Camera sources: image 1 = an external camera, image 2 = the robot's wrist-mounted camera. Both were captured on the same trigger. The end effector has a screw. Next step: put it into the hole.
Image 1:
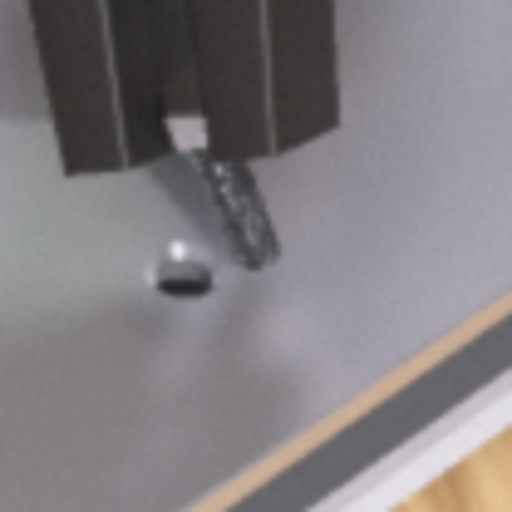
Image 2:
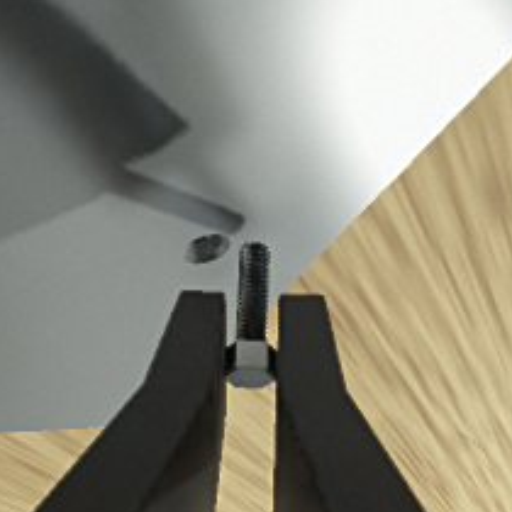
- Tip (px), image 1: x=258, y=257
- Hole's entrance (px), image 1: x=183, y=270
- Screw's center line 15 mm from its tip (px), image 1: x=217, y=146
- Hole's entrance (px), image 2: x=206, y=249
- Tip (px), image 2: x=255, y=248
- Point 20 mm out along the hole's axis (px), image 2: x=244, y=355
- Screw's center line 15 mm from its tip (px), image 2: x=251, y=332
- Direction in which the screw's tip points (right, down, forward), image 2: [0.01, -0.89, 0.45]
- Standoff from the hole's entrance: 2.9 mm
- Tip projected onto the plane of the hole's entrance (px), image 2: x=249, y=234
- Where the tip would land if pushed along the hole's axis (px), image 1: x=256, y=278

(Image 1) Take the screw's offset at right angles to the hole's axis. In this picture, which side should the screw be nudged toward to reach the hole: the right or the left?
It should be nudged toward the left.

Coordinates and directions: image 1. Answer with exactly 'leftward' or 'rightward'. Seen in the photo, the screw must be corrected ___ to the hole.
leftward
